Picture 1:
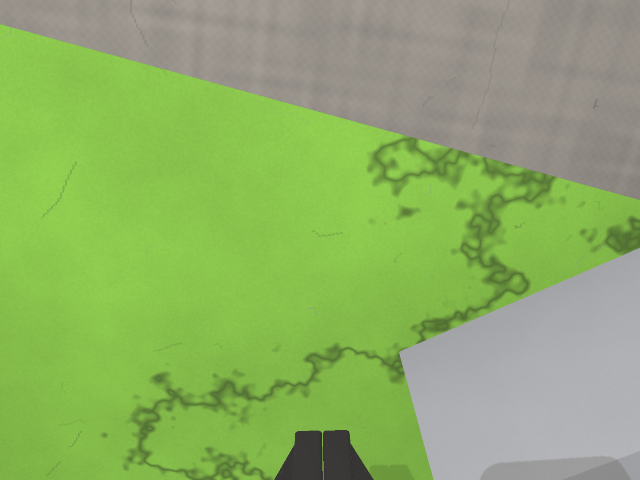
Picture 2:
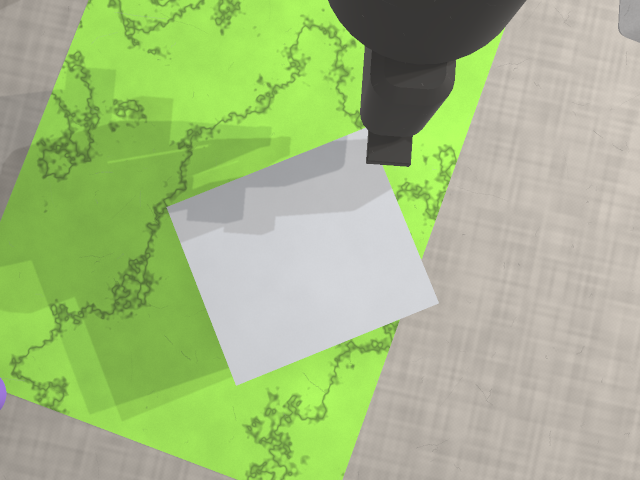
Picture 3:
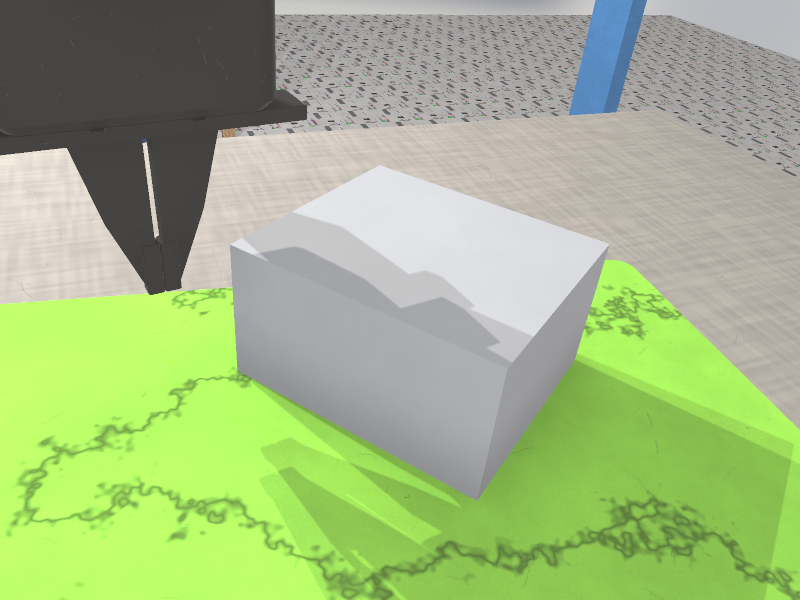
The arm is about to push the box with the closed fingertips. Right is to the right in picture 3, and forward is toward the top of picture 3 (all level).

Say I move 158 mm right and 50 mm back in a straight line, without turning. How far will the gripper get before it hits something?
About 34 mm
